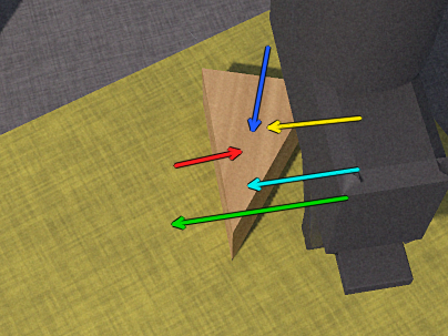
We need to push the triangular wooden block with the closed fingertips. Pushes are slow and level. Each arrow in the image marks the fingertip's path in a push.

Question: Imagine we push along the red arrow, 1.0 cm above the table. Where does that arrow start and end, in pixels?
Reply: From [175, 165] to [239, 151]

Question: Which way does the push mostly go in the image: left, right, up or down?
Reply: right

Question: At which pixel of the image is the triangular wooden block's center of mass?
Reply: [249, 142]

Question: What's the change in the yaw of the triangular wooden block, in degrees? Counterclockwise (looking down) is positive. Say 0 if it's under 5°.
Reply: 0
